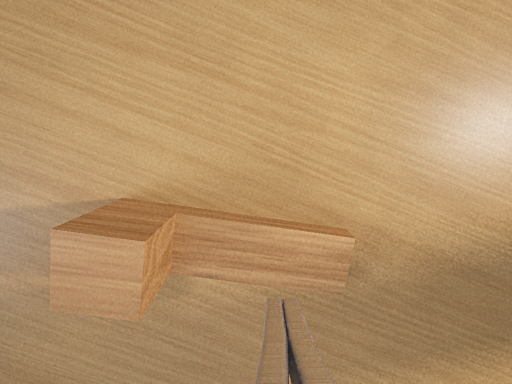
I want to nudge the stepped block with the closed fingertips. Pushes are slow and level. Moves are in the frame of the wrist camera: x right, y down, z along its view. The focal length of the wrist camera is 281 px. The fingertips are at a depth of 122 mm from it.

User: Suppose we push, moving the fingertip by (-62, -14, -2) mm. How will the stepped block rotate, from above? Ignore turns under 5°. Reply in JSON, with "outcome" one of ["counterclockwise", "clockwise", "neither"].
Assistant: {"outcome": "neither"}

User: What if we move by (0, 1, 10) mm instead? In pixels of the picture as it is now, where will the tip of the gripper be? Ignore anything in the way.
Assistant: (280, 307)

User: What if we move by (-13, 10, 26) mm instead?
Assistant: (251, 311)

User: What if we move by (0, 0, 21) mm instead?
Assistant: (278, 296)
